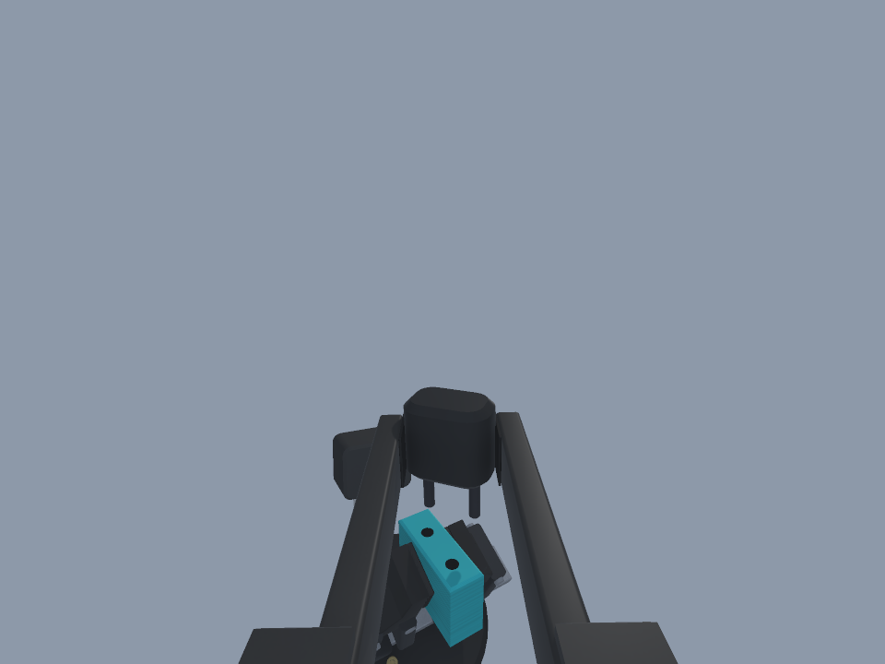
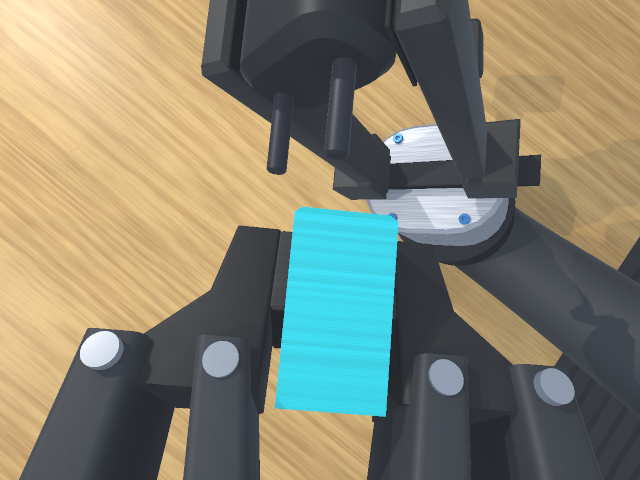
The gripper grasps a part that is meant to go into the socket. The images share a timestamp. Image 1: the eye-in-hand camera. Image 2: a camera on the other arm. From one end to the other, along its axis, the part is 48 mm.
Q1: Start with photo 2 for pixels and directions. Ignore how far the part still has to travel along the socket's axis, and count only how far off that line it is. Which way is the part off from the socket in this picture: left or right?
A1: left
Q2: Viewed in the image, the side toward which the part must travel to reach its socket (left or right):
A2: Right
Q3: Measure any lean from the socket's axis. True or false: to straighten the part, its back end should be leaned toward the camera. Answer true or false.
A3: false
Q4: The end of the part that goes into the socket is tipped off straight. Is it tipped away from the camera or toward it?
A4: away
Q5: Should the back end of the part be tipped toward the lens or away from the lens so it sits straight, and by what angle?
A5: Away from the lens, 2°
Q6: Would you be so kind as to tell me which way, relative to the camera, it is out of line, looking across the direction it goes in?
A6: Toward the camera
